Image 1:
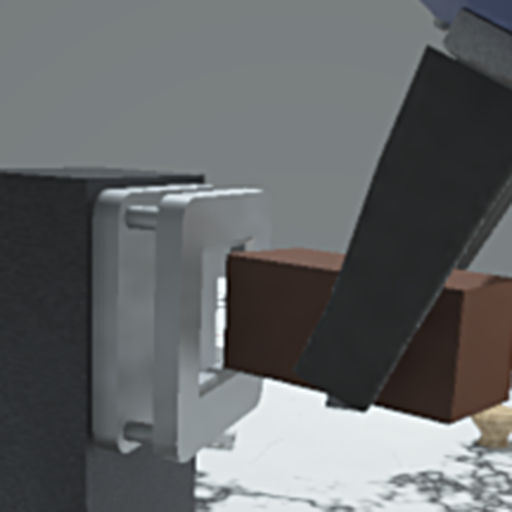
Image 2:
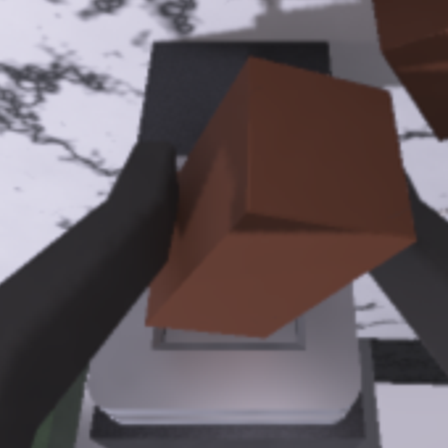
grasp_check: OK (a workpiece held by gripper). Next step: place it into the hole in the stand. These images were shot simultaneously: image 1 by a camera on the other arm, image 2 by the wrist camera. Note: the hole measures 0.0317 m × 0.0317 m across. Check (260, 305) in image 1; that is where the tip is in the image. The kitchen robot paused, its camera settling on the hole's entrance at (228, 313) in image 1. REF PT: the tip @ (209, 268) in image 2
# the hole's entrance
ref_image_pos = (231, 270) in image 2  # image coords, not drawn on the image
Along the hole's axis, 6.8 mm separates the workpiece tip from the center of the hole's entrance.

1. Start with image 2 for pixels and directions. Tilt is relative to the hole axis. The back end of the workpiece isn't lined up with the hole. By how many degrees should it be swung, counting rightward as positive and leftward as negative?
-21.2°
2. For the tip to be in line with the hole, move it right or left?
right
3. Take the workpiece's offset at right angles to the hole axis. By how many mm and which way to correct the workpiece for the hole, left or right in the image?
5 mm right
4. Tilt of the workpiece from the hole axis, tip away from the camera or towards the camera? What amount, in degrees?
4.7° away
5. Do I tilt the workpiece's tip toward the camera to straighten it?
Yes.
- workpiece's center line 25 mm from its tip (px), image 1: (340, 321)
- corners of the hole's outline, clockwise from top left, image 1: (206, 256), (252, 244), (247, 361), (202, 388)
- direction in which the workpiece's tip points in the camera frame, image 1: [-0.78, -0.20, 0.59]
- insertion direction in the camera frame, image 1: [-0.96, -0.12, 0.26]
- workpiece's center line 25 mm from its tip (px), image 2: (246, 230)
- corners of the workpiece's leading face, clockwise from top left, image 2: (160, 205), (263, 221), (262, 336), (146, 324)
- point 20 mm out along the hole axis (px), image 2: (227, 239)
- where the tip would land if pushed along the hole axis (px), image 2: (211, 278)
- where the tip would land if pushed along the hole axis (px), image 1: (235, 302)
